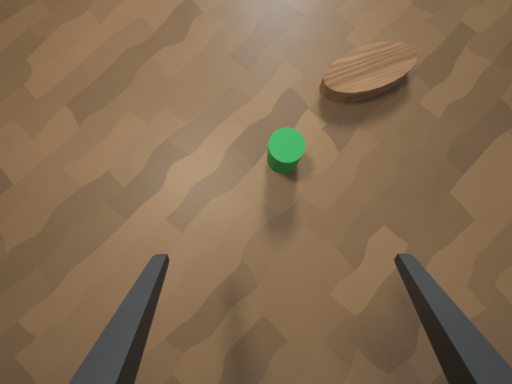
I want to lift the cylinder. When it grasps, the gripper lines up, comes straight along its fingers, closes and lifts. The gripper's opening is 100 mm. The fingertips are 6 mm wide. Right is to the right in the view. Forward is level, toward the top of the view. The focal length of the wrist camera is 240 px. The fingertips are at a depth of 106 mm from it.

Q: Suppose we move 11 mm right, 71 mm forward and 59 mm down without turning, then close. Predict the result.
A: It's held firmly, and lifts cleanly.

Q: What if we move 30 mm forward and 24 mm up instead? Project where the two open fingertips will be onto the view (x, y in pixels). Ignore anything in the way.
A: [150, 178] and [423, 177]

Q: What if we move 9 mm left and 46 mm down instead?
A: [181, 250] and [340, 250]

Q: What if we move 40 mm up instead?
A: [115, 269] and [476, 269]

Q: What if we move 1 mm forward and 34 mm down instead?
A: [190, 250] and [362, 250]
